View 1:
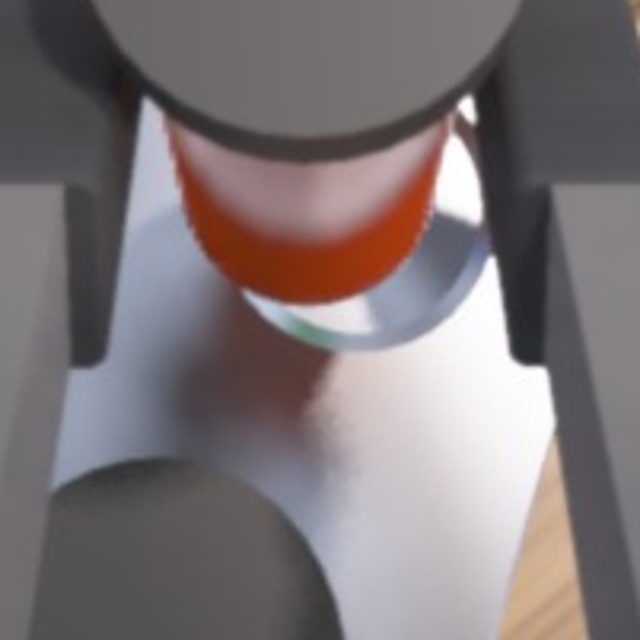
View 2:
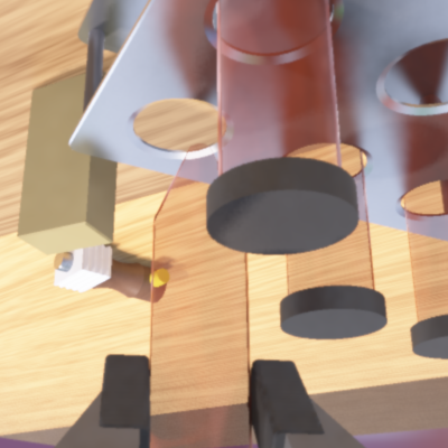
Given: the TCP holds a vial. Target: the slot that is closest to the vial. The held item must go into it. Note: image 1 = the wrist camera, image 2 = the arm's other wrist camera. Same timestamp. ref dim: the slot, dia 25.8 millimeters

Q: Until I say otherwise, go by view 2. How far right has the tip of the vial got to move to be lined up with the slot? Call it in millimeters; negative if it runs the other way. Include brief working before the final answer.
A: Leading end at (200, 149), slot at (179, 131)
Gap along the axis ≈ 7.9 mm
Pushed straight in, it lands at (200, 124)
Its miss has a component of 20.5 px right
Scale that way ≈ 3.68 px/mm
Offset = 20.5 / 3.68 = 5.6 mm
So: -5.6
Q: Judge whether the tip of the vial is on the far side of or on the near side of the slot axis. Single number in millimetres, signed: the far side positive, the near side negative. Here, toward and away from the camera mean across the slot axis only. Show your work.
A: View 2: leading end at (200, 149), slot at (179, 131)
View 1: leading end at (307, 221), slot at (357, 201)
Let g be the gap along the axis, d the offset away from view 2's camera, and s the offset to the right in view 2
s ≈ 5.6 mm
In view 2 it looks 4.7 mm out along the axis: 0.84 g + 0.55 d - 0.01 s = 4.7
In view 1 it looks -2.5 mm out along the axis: 0.22 g + 0.96 d - 0.19 s = -2.5
Solving: g = 7.8 mm, d = -3.3 mm
So: -3.3
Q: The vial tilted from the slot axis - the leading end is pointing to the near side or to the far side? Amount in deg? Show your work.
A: If it were straight, the vial would be seen about 58° from end-on
It's seen about 58° from end-on
Its rear end leans 58 - 58 = 0°
So: 0°
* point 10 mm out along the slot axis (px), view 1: (359, 178)
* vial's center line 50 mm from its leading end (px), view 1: (307, 79)
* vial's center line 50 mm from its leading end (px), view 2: (199, 329)
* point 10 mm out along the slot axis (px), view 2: (179, 162)
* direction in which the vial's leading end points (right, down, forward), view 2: [0.02, -0.94, 0.35]
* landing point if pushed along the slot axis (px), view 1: (307, 238)
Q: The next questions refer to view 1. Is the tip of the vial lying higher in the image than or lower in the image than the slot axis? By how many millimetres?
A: lower, 3.8 mm
